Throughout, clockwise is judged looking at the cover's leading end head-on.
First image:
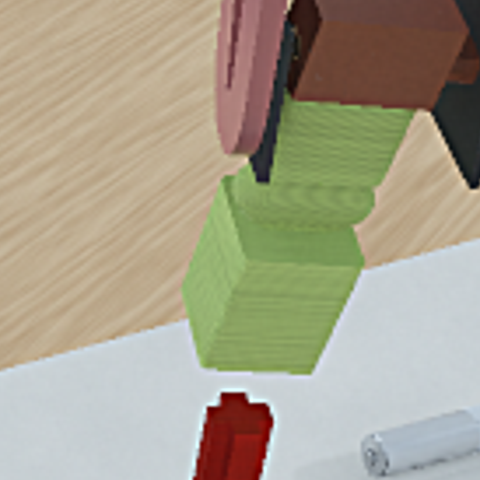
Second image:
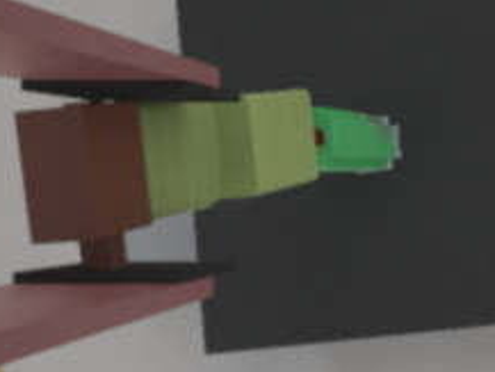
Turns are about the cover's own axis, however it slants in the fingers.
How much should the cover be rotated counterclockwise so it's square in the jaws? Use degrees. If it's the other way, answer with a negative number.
5
